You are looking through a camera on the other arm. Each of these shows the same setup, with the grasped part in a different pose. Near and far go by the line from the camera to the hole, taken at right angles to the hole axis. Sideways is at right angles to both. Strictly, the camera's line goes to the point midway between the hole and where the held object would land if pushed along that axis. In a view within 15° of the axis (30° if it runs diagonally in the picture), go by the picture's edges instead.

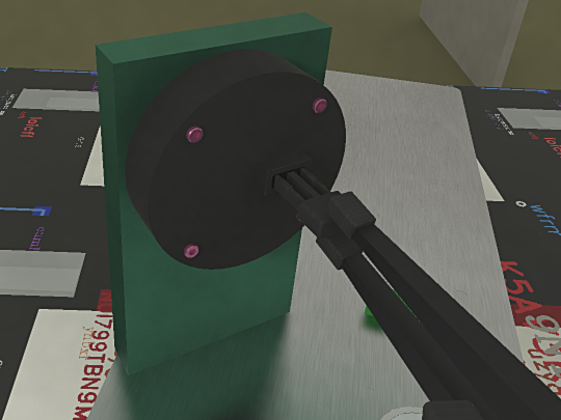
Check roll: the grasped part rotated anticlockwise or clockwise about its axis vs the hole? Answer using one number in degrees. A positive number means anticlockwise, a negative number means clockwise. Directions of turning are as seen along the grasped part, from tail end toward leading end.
0

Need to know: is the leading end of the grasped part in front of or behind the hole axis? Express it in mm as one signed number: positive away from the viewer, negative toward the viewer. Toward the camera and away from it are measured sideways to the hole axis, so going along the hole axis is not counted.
0

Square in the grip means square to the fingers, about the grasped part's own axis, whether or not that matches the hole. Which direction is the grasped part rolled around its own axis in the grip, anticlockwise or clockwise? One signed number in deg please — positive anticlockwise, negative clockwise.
0

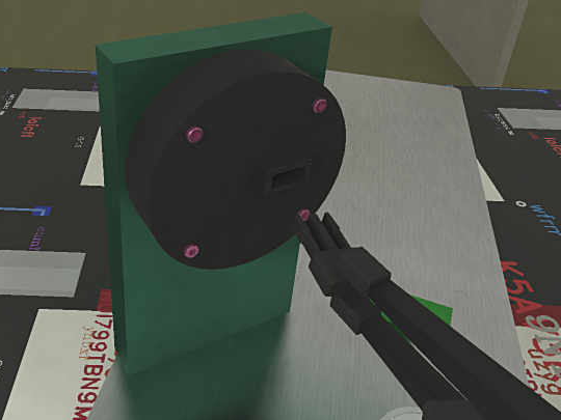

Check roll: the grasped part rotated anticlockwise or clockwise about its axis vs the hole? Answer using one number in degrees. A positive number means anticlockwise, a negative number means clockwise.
-5

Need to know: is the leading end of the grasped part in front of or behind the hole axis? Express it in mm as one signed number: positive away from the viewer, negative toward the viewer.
0

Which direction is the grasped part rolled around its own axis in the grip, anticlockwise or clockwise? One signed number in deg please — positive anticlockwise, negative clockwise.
-6

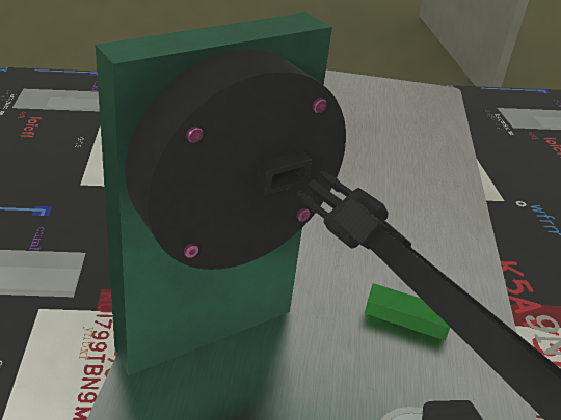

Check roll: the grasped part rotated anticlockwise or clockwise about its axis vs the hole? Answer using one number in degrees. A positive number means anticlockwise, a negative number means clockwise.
31

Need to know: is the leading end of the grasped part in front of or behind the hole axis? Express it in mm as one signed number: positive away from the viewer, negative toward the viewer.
4

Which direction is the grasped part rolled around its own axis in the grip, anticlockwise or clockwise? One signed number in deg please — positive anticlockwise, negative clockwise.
-18

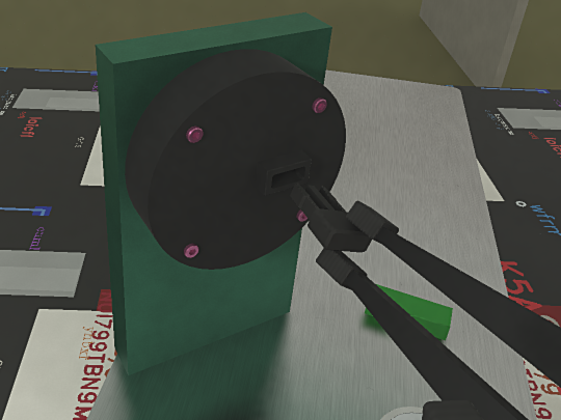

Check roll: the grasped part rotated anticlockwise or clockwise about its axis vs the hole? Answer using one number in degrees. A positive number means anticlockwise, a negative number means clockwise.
-18

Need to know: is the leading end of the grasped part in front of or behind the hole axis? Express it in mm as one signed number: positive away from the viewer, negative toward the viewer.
1

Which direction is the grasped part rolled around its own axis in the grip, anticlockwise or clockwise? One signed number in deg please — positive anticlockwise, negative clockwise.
18

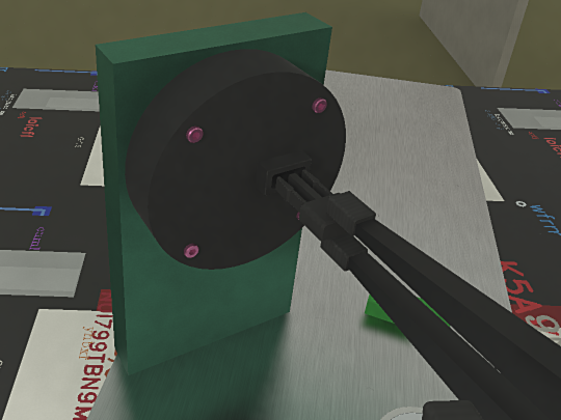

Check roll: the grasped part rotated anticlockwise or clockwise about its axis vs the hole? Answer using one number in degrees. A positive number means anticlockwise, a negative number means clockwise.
0

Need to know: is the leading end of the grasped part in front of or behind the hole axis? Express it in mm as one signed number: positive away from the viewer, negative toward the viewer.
0

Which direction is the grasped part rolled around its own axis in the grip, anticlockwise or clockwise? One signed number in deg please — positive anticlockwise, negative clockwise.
0
